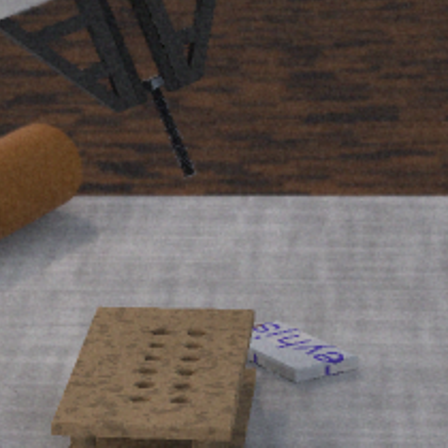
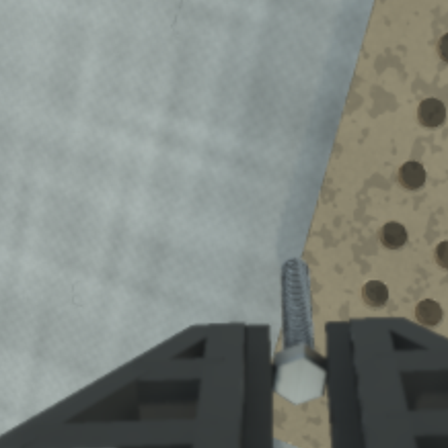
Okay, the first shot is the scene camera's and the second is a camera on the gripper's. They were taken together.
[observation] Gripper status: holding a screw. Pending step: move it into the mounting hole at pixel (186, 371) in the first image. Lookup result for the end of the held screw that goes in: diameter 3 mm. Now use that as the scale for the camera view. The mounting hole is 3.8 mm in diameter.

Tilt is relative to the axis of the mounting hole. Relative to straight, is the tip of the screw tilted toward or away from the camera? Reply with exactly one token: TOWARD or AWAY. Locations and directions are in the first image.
TOWARD
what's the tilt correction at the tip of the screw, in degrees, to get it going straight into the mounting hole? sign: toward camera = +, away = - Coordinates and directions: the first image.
-10°
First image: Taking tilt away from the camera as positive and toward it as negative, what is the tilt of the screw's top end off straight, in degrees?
+10°
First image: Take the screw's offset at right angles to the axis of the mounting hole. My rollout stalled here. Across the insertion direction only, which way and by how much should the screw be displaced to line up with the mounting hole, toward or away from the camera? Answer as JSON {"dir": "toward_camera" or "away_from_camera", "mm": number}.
{"dir": "toward_camera", "mm": 4}
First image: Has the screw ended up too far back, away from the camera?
Yes
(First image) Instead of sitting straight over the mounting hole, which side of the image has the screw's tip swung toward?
Right
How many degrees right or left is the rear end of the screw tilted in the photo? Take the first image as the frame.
21° left.
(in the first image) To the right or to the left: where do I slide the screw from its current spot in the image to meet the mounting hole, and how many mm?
To the left, 2 mm
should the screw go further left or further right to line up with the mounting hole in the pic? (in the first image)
further left
